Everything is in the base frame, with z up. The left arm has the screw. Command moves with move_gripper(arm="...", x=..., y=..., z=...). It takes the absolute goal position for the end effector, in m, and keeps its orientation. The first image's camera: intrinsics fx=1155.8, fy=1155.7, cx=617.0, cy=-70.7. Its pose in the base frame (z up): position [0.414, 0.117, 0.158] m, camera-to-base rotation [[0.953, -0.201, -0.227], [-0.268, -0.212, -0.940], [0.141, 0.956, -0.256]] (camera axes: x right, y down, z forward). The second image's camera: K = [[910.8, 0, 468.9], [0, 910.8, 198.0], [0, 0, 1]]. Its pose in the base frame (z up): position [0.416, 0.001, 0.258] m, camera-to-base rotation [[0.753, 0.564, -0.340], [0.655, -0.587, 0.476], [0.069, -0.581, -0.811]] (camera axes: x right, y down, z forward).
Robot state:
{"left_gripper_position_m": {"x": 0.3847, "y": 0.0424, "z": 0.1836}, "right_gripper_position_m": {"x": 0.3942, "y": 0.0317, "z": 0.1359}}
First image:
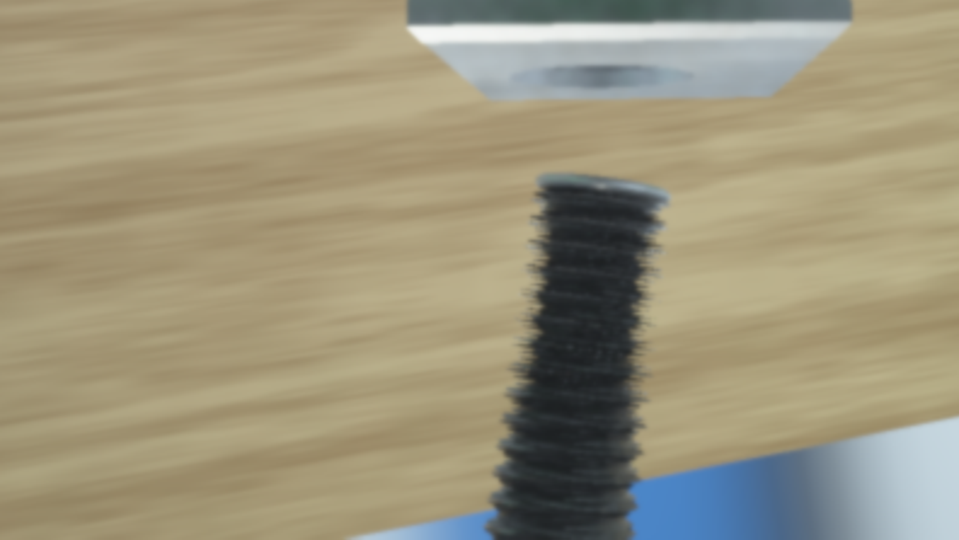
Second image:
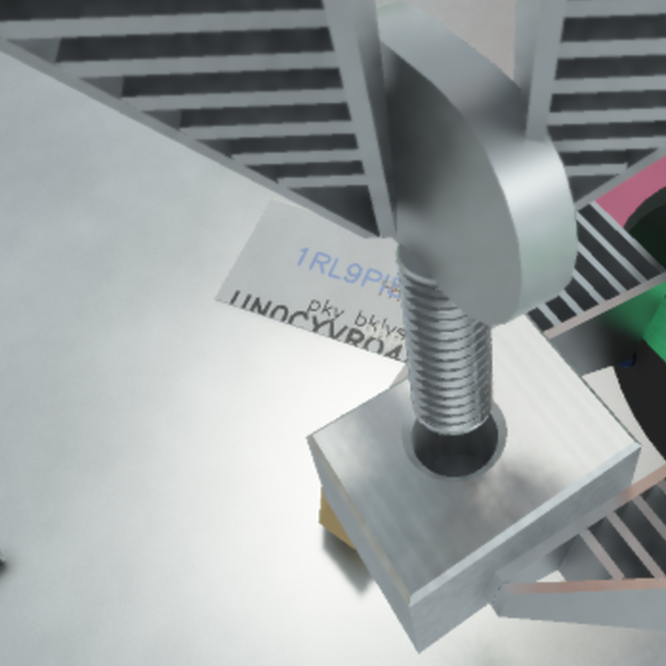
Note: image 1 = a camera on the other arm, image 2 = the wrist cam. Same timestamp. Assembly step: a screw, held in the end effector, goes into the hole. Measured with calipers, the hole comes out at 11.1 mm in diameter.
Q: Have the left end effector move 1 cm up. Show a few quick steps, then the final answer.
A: Now at {"x": 0.3847, "y": 0.0424, "z": 0.1836}
Move by {"x": 0.0000, "y": 0.0000, "z": 0.0100}
x: 0.3847 + 0.0000 = 0.3847
y: 0.0424 + 0.0000 = 0.0424
z: 0.1836 + 0.0100 = 0.1936
Answer: move_gripper(arm="left", x=0.3847, y=0.0424, z=0.1936)
